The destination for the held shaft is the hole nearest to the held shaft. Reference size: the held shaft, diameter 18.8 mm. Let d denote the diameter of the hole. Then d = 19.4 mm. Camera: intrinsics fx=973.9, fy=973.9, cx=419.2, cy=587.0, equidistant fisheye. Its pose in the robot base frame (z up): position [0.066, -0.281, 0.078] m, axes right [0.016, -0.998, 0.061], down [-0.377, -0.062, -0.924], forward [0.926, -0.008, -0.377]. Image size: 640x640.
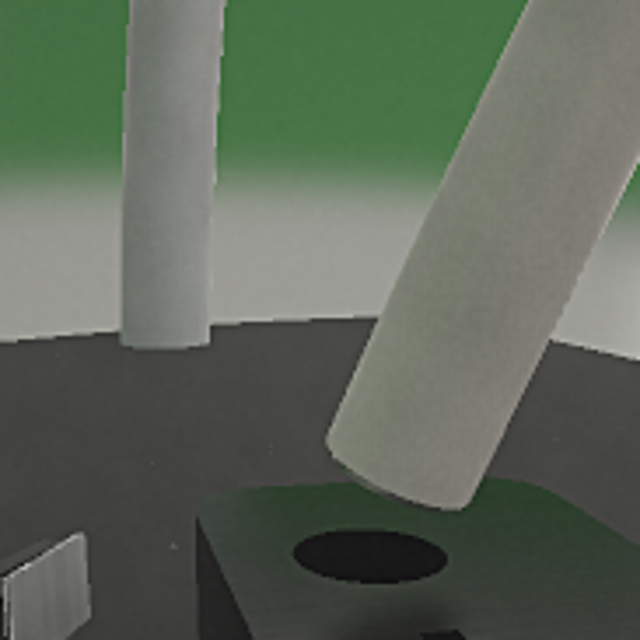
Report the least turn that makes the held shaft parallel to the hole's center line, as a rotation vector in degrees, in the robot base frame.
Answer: [-21, 3, 0]
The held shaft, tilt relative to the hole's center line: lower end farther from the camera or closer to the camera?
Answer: farther
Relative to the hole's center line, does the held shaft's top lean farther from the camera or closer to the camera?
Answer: closer
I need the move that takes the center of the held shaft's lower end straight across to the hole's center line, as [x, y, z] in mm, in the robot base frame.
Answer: [0.5, 2.4, 0.0]
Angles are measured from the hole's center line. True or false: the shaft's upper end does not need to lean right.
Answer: true
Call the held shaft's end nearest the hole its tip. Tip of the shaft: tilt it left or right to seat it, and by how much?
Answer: Right by 21°
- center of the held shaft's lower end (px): (393, 478)
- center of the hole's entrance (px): (370, 554)
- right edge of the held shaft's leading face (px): (454, 503)
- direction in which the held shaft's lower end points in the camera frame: [-0.41, 0.83, 0.39]
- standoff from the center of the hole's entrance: 10.2 mm
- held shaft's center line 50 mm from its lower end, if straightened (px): (419, 56)
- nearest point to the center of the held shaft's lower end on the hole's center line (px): (374, 475)
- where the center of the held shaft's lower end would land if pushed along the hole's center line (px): (389, 557)
